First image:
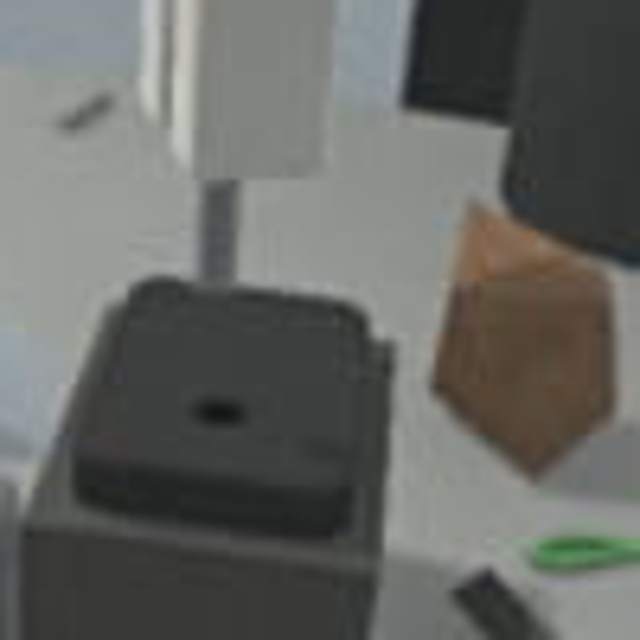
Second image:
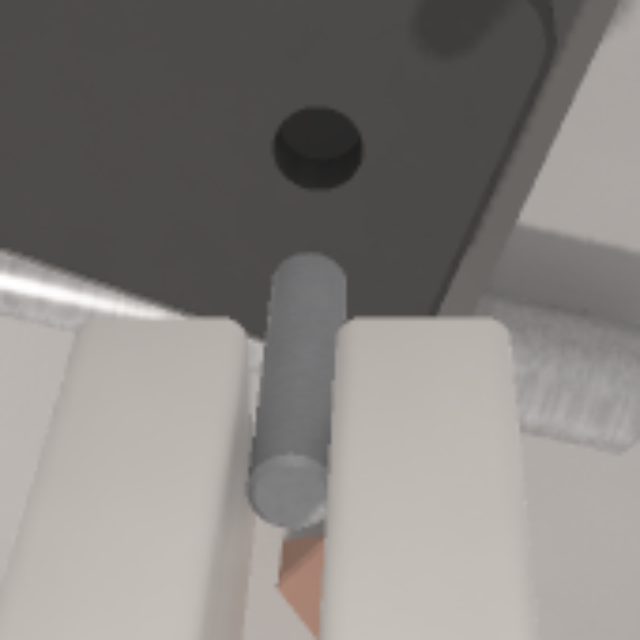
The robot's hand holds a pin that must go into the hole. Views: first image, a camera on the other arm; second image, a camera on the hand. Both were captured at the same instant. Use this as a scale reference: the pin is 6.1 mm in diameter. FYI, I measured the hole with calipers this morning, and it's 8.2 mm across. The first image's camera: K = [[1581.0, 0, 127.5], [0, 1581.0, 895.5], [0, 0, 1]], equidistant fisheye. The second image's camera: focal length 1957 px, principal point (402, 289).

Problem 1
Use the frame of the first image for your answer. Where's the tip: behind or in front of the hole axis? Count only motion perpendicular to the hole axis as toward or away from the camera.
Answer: in front

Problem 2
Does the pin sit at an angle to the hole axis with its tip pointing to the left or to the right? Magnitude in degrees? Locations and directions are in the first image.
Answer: 2° right

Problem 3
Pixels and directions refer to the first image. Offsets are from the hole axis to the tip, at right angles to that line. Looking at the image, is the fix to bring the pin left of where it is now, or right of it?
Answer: The fix is to bring it right.

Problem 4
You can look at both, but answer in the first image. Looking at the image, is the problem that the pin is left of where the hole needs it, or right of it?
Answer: It's left of it.
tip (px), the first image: (214, 286)
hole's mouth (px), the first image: (220, 412)
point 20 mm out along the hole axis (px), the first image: (232, 294)
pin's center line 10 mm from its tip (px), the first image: (217, 224)
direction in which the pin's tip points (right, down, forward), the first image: [-0.02, 0.66, 0.75]
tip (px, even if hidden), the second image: (309, 283)
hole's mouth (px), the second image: (318, 149)
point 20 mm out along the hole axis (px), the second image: (308, 244)
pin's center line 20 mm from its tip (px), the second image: (298, 414)
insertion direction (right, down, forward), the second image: [0.00, -0.45, 0.89]
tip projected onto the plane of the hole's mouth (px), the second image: (320, 177)
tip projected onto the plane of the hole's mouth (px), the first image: (203, 414)

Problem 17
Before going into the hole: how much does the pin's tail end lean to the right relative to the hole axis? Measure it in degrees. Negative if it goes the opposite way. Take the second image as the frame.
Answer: 0
